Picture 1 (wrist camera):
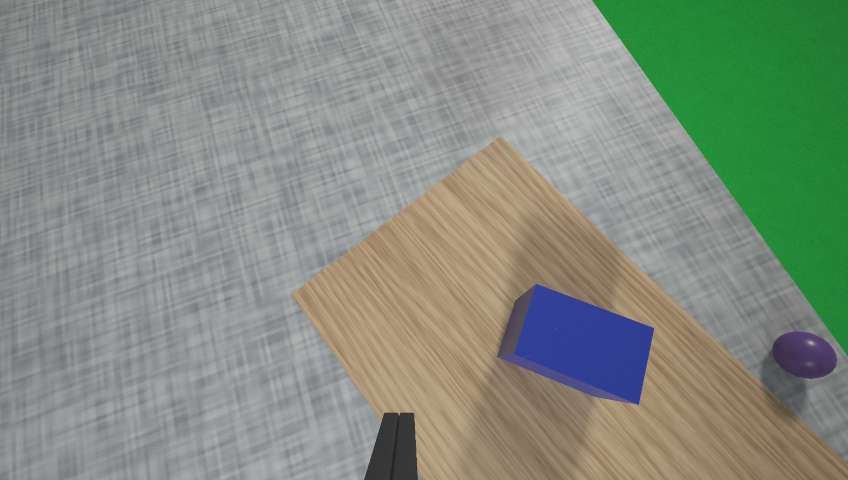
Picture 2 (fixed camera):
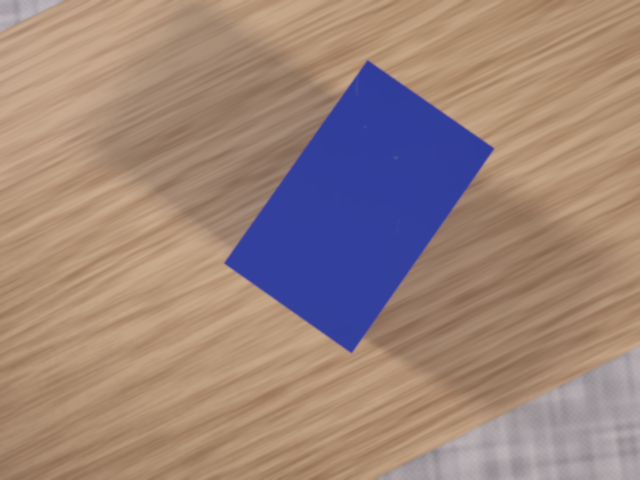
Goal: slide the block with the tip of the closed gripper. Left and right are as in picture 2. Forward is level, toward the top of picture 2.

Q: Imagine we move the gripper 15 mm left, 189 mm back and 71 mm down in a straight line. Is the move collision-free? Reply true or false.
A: true
